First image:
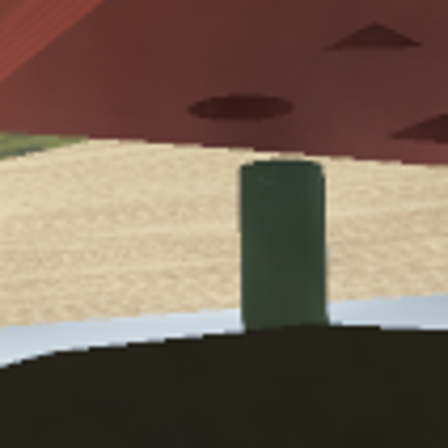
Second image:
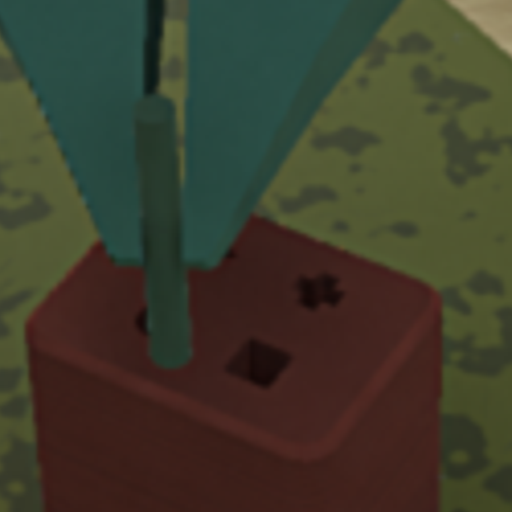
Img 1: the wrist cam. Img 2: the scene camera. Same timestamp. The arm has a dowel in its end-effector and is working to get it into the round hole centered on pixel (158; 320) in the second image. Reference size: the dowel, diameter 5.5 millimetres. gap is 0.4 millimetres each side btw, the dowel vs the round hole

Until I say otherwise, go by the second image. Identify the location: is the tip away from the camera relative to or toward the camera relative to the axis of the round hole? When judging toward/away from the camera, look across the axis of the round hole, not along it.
Toward
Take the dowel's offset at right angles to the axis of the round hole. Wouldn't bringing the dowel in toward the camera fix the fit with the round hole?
No
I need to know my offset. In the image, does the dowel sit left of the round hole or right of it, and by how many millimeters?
Right of it, 1.3 mm
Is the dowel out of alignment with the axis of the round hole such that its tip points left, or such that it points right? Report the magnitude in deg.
0°
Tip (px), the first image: (281, 168)
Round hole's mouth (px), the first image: (240, 108)
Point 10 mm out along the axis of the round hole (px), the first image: (245, 274)
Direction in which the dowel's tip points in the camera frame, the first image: [-0.02, -1.00, 0.07]
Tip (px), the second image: (170, 353)
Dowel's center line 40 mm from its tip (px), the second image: (155, 129)
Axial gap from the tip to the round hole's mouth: 2.0 mm
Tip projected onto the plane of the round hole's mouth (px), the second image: (171, 364)
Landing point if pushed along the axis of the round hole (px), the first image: (280, 137)
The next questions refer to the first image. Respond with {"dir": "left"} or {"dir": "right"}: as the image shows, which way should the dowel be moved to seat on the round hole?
{"dir": "left"}
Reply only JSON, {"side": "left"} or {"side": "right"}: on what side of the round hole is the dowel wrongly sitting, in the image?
{"side": "right"}
